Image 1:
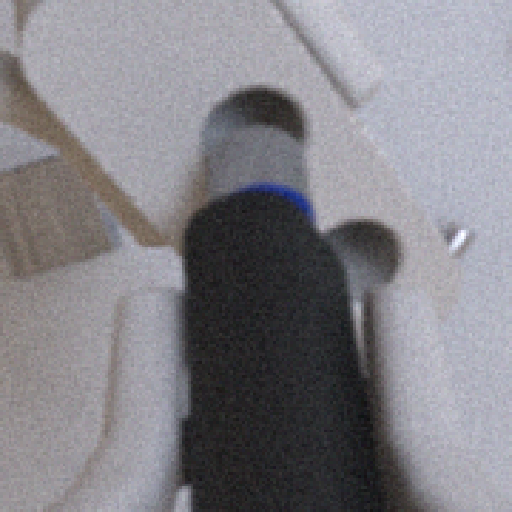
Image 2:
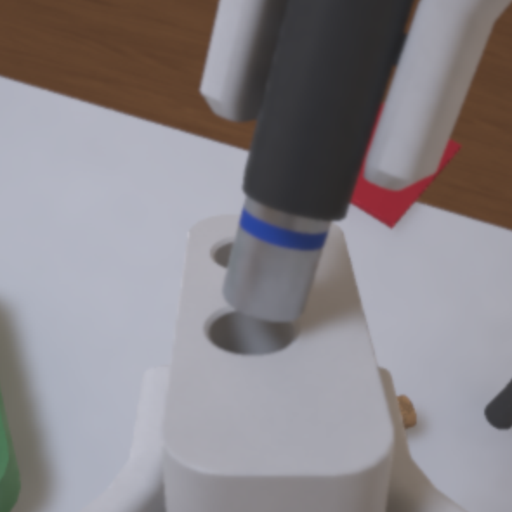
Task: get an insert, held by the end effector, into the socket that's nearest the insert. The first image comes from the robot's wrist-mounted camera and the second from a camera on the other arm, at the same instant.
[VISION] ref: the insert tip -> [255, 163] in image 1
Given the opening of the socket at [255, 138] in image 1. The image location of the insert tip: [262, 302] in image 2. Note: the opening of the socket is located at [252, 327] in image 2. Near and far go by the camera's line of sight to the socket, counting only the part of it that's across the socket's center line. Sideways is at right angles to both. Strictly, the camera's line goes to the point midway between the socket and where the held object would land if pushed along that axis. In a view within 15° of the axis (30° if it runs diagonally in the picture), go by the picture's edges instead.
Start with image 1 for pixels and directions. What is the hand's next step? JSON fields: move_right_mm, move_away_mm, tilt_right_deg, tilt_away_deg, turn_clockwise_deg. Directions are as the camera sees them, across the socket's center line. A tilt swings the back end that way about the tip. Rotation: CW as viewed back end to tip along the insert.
{"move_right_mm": 1.1, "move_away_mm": -1.0, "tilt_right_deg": 12, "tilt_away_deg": -10, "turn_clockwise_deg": 0}
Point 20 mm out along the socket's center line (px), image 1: [299, 229]
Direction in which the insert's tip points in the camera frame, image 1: [-0.05, -0.64, 0.77]
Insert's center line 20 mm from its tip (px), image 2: [307, 144]
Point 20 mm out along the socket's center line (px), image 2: [253, 175]
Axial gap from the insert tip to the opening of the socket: 3 mm
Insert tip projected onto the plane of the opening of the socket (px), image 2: [261, 324]
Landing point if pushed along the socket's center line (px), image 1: [249, 150]
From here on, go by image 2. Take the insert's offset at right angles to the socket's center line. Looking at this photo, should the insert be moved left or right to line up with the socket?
It should be moved left.
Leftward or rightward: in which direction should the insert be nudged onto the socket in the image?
Leftward
